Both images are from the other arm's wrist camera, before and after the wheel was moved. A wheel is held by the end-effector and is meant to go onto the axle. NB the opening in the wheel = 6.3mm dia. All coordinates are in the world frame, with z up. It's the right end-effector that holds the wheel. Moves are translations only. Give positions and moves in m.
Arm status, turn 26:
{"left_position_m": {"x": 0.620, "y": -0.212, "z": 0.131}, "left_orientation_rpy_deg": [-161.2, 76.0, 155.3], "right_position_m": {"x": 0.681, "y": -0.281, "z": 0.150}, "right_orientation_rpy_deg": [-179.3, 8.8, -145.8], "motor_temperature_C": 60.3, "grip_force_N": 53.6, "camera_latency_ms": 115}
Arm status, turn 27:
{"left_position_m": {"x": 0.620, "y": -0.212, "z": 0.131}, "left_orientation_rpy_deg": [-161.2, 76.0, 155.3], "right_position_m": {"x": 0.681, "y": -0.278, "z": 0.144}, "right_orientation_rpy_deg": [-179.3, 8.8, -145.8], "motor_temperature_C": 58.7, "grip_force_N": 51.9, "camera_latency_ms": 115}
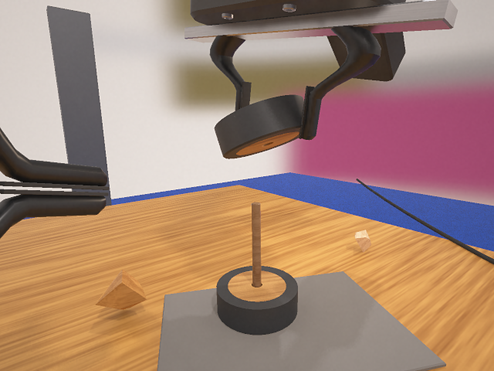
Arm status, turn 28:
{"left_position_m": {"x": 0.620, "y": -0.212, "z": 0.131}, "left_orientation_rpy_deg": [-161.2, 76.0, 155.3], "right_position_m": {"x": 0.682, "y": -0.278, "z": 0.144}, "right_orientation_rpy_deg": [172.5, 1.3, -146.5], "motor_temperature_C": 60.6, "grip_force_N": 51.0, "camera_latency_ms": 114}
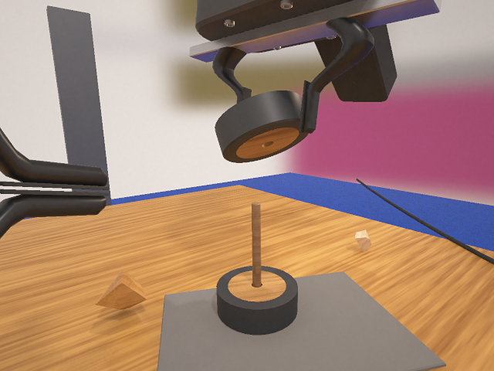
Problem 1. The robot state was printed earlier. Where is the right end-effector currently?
{"x": 0.682, "y": -0.278, "z": 0.144}

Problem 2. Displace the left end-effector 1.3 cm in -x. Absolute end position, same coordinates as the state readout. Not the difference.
{"x": 0.607, "y": -0.212, "z": 0.131}

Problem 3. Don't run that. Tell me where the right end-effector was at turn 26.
{"x": 0.681, "y": -0.281, "z": 0.150}
